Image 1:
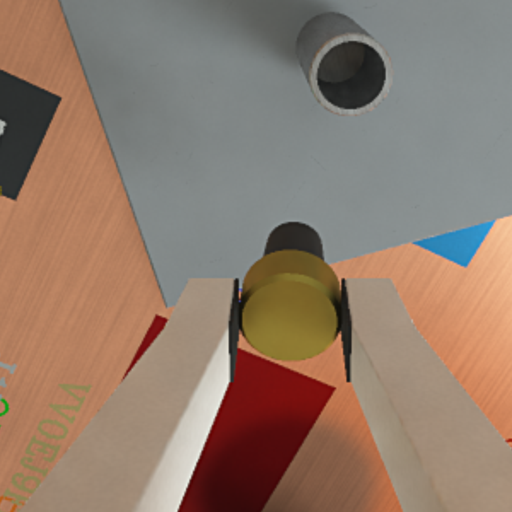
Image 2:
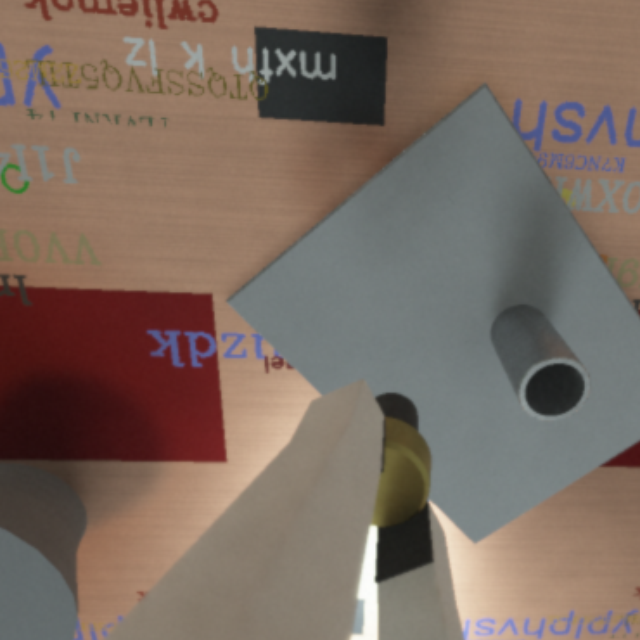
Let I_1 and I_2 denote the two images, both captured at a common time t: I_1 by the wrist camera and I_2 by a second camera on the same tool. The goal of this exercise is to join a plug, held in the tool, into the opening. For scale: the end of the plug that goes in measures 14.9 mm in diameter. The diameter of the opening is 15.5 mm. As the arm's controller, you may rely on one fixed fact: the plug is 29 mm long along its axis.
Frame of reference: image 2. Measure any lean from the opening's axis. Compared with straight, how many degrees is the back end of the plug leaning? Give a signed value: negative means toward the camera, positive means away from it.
-6°
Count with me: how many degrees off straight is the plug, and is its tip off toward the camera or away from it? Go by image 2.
6 degrees, away from the camera.
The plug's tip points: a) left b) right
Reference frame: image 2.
b
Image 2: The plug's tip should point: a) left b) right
a
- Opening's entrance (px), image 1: (351, 75)
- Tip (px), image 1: (294, 246)
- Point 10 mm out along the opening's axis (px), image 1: (358, 85)
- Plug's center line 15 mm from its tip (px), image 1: (292, 281)
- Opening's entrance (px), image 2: (554, 390)
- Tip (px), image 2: (392, 416)
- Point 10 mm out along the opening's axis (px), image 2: (567, 411)
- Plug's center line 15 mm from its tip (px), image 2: (385, 448)
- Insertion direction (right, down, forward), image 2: [-0.07, -0.40, 0.92]
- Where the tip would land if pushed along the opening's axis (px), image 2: (391, 410)
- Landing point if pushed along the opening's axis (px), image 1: (293, 241)
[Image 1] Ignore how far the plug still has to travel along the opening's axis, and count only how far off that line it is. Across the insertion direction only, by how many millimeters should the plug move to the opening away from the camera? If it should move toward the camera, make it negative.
-33 mm
